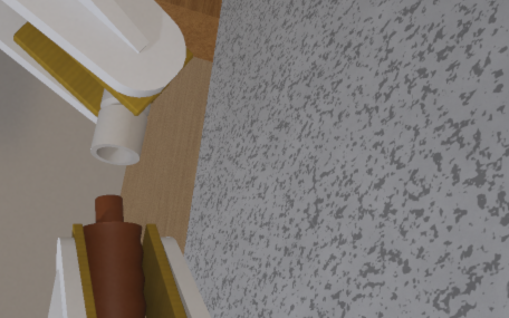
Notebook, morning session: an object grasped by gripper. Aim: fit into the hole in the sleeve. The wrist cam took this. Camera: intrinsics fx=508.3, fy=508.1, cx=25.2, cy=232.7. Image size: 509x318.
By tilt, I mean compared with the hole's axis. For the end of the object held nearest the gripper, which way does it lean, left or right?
right
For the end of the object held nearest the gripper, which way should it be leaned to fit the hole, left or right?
left
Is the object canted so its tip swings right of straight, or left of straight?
Left
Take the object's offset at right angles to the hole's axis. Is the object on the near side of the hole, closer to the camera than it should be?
No
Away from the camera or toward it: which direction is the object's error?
Away from the camera.
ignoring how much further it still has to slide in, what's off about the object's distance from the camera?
it's too far
